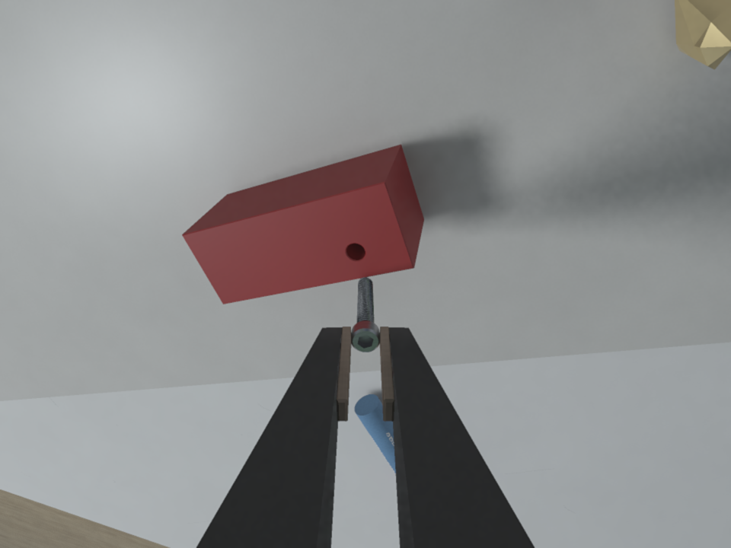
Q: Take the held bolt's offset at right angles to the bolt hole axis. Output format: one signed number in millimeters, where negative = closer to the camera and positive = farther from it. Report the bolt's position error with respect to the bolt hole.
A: 9.5

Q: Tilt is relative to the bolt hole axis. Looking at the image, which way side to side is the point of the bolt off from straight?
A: Left

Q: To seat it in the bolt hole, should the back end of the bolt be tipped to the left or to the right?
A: left

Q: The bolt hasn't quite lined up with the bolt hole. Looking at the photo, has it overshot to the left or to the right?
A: It has overshot to the right.

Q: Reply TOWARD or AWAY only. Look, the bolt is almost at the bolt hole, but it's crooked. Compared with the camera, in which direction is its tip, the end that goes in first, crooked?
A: AWAY

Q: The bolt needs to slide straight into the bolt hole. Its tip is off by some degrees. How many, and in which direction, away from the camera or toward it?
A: 9.7 degrees, away from the camera.

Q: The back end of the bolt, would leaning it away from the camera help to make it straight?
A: Yes
